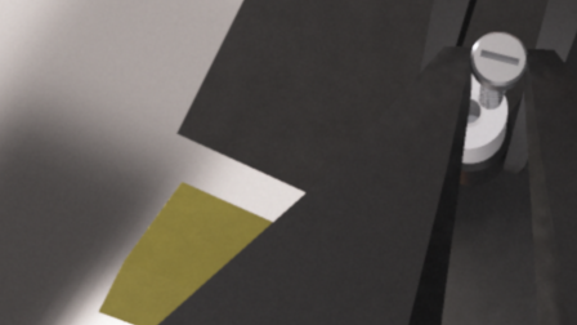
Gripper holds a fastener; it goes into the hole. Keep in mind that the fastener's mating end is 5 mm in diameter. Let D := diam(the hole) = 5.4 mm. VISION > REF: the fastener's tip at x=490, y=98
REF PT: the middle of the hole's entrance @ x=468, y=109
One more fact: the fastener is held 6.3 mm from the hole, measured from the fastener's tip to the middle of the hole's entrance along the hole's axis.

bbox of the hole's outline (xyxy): [455, 97, 481, 122]
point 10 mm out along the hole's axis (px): x=466, y=95
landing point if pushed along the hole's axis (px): x=490, y=106
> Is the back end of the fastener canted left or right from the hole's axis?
right
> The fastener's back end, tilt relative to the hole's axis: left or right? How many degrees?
right, 3°
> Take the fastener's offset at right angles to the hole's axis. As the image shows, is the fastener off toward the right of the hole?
Yes
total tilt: 4°
